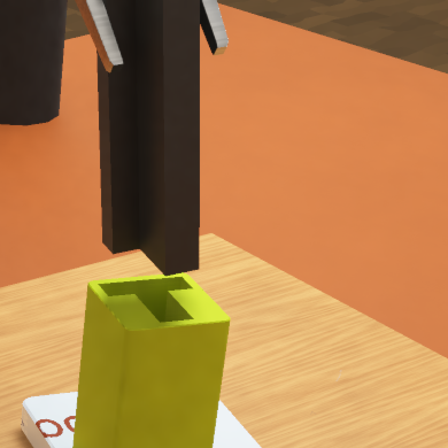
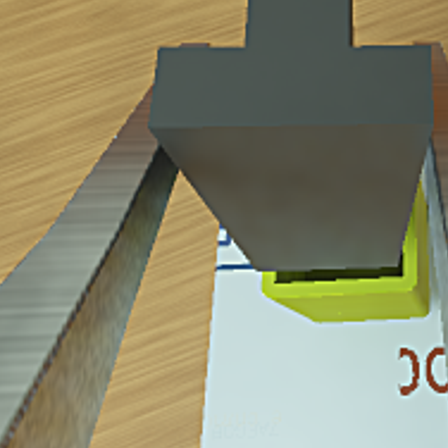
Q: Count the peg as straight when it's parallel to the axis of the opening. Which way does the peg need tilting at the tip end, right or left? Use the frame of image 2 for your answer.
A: Right
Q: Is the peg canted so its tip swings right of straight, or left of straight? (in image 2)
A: Left
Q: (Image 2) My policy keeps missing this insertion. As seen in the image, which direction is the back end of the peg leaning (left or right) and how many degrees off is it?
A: Right, 7 degrees
